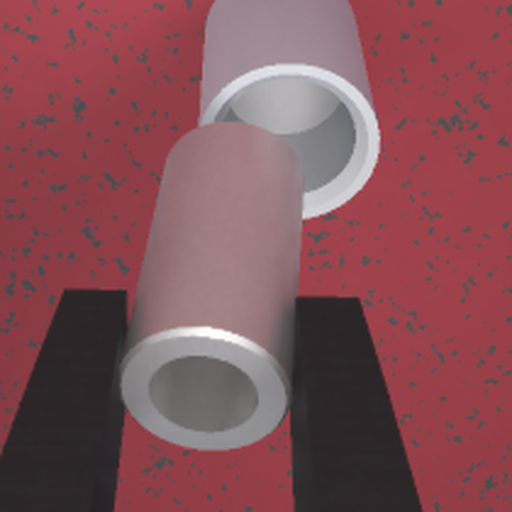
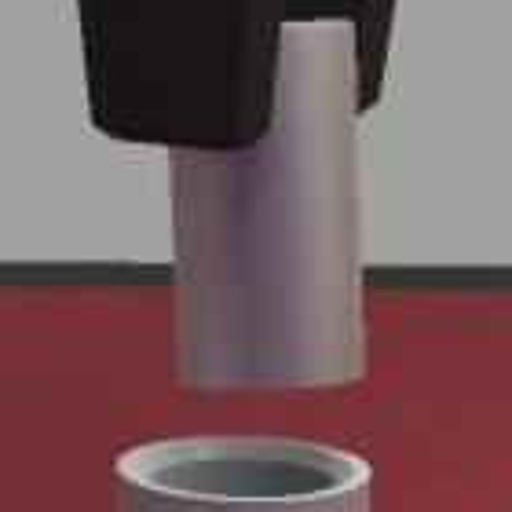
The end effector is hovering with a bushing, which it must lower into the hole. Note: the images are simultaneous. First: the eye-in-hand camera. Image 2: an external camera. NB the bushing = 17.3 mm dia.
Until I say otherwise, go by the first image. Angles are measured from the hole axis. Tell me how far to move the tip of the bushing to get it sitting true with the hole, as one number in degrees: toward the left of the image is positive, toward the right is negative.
5°
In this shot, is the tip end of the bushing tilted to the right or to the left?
It's tilted to the right.
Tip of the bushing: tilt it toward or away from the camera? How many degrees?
Away, 6°
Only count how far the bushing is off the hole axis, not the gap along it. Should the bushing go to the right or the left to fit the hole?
It should go to the right.
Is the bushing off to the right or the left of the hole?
It's off to the left.
